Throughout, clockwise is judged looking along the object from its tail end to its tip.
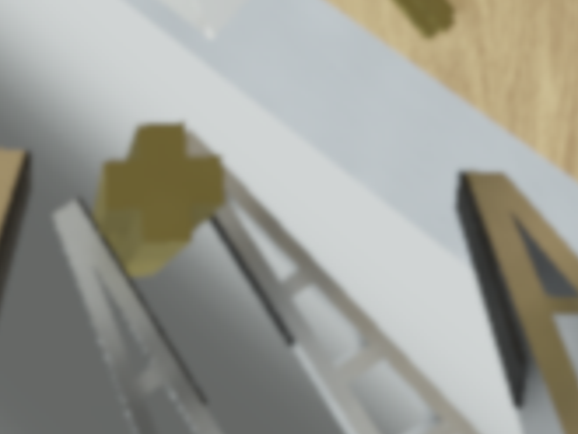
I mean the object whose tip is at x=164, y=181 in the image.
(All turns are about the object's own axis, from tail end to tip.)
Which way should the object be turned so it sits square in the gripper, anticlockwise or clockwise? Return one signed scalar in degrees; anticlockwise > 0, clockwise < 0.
-29
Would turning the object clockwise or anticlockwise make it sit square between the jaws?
clockwise
